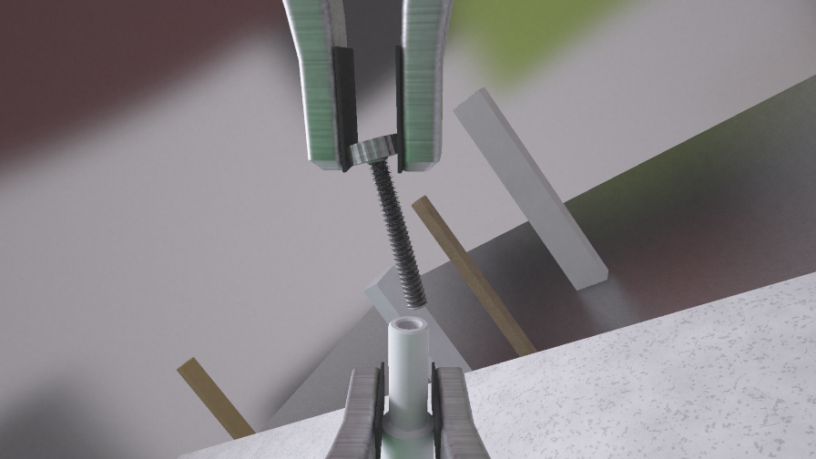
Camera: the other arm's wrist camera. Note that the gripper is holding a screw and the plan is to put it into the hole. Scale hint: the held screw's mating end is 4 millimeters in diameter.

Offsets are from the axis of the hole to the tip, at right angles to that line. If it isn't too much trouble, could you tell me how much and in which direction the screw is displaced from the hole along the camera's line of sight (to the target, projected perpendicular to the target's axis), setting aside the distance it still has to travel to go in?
3 mm toward the camera
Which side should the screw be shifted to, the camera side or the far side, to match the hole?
The far side, 3 mm.
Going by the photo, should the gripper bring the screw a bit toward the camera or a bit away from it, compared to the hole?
A bit away from the camera, 3 mm.
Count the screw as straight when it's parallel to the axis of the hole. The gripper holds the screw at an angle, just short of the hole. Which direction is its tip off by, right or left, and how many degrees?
Right, 15.6 degrees
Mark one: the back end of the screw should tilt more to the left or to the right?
right
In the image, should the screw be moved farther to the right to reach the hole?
No
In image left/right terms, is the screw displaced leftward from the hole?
No
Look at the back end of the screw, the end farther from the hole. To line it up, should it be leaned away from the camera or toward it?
Toward it
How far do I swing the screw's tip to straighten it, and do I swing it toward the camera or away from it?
2.7°, away from the camera
